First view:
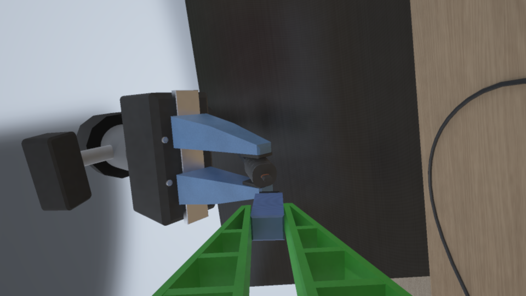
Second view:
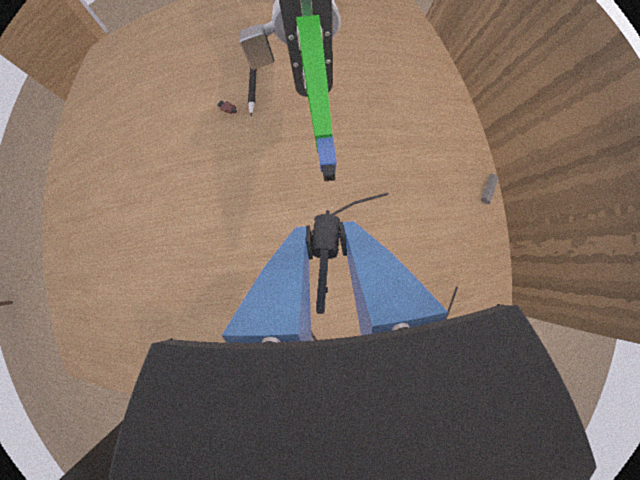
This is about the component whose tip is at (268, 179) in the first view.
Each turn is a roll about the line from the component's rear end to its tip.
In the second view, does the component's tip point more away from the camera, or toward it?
away

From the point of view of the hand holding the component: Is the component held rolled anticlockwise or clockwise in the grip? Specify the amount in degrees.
1.7 degrees clockwise

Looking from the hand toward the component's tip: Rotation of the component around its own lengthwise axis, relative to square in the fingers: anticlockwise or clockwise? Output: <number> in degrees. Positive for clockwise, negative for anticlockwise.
+1.7

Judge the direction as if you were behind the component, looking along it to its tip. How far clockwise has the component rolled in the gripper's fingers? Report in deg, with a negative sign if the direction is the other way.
+1.7

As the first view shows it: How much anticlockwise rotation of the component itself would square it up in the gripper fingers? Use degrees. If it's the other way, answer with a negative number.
-1.7
